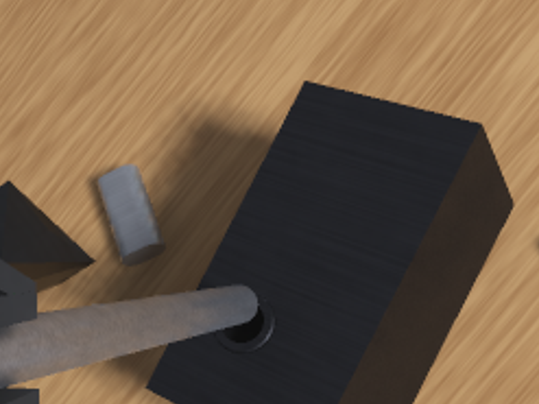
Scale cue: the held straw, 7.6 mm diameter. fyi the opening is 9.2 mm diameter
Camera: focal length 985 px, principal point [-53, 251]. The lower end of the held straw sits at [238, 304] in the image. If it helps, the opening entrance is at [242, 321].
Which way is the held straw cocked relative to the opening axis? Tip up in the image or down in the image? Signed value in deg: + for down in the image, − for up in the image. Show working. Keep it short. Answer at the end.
Tip at [238, 304]
50 mm back along its center line: [151, 321]
If it were straight, that would be at [127, 215]
The difference has a component of 102.6 px down in the image
At about 5.93 px/mm, that's 102.6 / 5.93 = 17.3 mm
Its rear end leans asin(17.3 / 50) = 20° that way, so its tip points up in the image
Answer: -20
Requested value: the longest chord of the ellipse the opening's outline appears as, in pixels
44 px
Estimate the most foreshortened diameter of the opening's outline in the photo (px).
41 px
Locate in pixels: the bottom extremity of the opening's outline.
[244, 342]
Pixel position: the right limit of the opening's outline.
[263, 317]
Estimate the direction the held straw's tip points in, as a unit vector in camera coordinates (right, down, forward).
[0.52, -0.01, 0.85]
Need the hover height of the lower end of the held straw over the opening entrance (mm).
12.9 mm
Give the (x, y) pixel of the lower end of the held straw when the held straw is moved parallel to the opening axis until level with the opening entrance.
[260, 321]
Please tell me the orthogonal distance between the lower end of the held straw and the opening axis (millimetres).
3.9 mm
